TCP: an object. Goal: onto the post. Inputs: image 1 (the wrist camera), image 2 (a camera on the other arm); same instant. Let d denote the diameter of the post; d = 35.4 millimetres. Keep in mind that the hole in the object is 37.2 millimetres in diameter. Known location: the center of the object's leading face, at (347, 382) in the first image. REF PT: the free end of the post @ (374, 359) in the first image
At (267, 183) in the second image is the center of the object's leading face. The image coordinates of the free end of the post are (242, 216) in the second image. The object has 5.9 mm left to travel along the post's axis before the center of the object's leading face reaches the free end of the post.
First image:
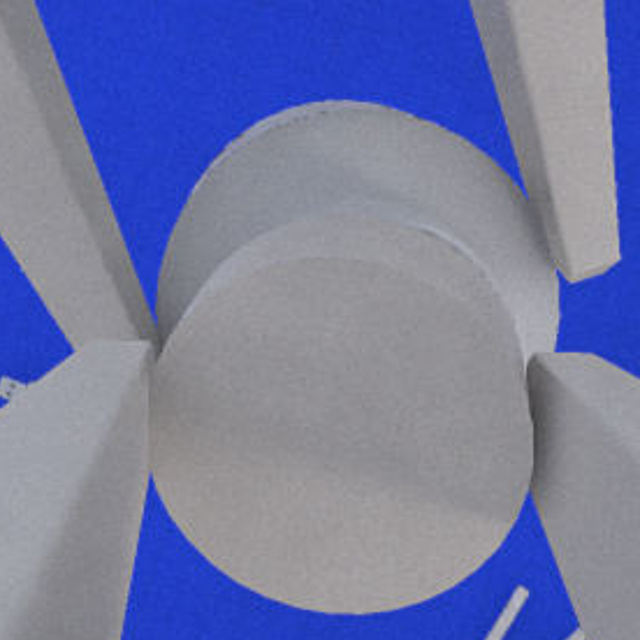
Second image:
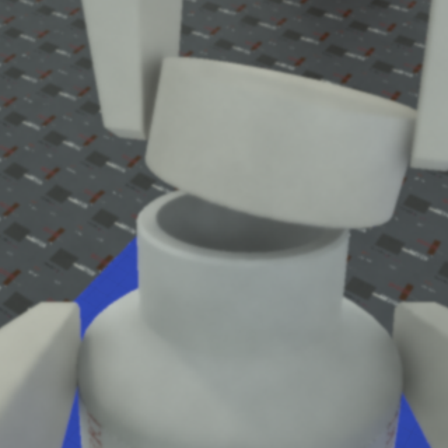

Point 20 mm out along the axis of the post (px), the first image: (392, 407)
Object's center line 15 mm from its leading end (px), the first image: (334, 438)
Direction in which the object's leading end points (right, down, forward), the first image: [0.17, -0.28, 0.94]
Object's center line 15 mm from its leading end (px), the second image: (289, 93)
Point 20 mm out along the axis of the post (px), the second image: (246, 97)
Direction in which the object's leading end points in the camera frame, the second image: [-0.19, 0.93, 0.32]
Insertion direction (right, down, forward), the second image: [0.00, 0.92, 0.40]
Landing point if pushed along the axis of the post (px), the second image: (265, 216)
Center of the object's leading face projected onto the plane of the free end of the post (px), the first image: (344, 368)

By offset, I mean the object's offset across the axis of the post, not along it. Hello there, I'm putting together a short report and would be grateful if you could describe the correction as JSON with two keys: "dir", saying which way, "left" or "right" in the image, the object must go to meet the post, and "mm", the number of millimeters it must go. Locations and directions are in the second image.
{"dir": "left", "mm": 4}

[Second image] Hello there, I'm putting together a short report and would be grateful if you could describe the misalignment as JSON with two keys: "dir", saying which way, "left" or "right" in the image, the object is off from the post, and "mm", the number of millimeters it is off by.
{"dir": "right", "mm": 4}

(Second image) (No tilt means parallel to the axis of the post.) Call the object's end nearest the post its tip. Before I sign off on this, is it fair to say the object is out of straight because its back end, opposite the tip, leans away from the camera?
Yes

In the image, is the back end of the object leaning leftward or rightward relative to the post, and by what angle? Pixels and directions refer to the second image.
Rightward, 11°

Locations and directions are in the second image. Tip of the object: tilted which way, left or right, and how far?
11° to the left
